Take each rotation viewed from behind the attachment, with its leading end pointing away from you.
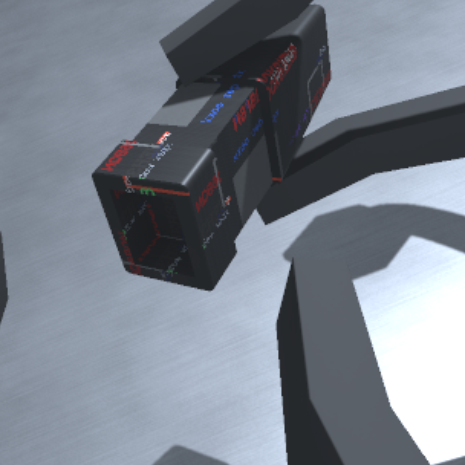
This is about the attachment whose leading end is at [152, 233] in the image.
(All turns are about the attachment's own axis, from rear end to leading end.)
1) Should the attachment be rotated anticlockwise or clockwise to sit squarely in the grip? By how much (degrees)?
Clockwise, 20°
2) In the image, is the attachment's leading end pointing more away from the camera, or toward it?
Toward
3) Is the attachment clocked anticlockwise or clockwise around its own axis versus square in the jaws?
Anticlockwise
